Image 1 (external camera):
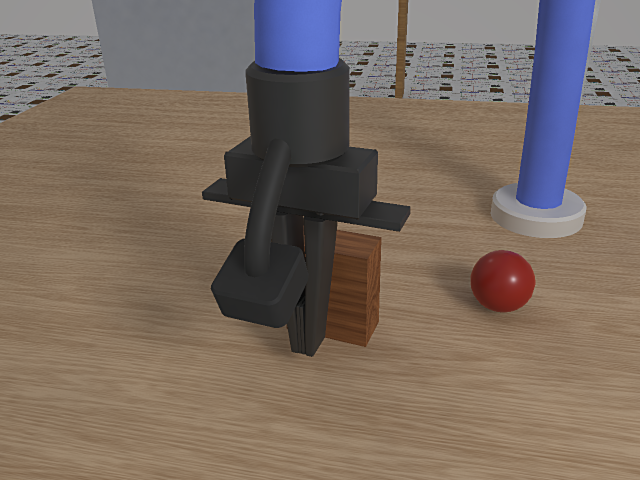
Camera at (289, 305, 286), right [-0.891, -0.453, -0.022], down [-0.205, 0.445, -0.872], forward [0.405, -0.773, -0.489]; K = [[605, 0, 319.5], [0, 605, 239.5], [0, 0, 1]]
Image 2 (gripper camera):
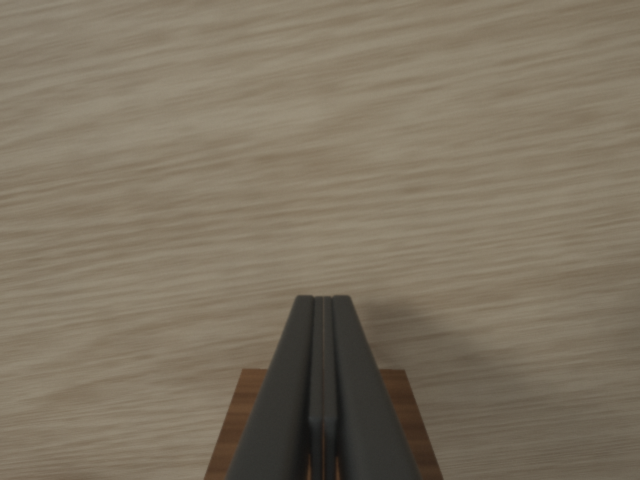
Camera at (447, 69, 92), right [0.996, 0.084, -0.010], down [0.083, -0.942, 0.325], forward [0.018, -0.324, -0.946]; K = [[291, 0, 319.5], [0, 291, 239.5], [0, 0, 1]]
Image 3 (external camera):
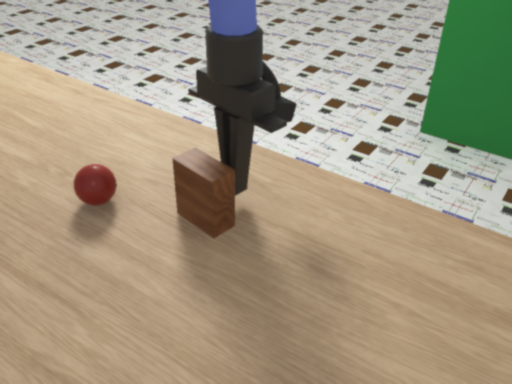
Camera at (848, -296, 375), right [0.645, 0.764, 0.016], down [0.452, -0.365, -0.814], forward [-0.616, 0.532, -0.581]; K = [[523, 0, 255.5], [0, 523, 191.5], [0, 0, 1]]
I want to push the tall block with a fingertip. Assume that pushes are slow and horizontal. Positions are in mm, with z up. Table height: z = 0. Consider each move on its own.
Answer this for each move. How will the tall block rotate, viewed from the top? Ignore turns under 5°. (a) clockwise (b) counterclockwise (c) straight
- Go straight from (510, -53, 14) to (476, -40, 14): c
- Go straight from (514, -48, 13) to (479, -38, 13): c
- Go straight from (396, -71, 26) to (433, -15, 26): a
